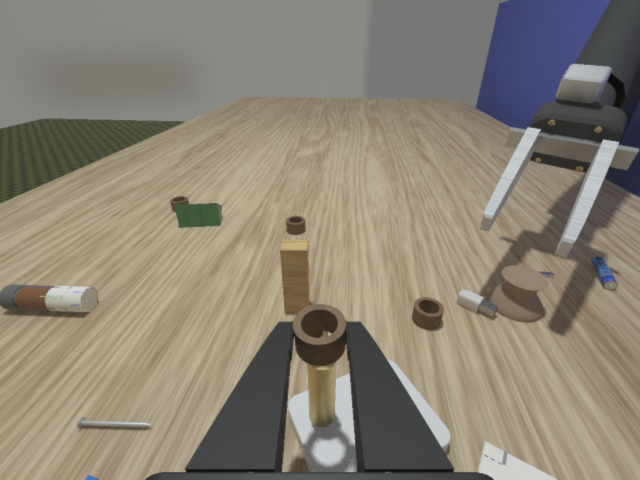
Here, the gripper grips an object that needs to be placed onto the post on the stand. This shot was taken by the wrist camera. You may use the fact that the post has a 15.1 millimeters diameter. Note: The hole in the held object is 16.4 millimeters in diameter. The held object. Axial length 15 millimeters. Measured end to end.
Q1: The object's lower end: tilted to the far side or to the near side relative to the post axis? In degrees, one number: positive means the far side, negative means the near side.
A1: 4
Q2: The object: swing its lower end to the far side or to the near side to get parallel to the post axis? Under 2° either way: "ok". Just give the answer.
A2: Near side
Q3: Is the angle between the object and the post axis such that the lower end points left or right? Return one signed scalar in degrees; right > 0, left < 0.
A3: 2
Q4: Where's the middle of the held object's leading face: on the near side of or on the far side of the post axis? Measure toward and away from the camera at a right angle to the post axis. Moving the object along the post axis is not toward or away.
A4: Near side
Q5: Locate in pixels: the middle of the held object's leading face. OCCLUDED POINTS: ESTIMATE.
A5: (320, 344)
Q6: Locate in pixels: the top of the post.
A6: (322, 357)
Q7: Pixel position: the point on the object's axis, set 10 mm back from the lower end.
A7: (319, 330)
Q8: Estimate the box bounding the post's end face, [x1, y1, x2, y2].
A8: [307, 346, 336, 370]
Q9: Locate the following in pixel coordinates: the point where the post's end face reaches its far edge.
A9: (322, 346)
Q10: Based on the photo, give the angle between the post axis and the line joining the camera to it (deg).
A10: 40°
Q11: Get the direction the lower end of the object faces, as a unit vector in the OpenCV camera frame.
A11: [0.04, 0.83, 0.56]
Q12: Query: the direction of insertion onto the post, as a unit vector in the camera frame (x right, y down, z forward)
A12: [0.00, 0.86, 0.51]
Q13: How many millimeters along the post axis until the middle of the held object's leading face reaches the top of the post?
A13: 18.4 mm
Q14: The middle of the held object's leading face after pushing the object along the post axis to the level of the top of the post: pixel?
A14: (320, 371)
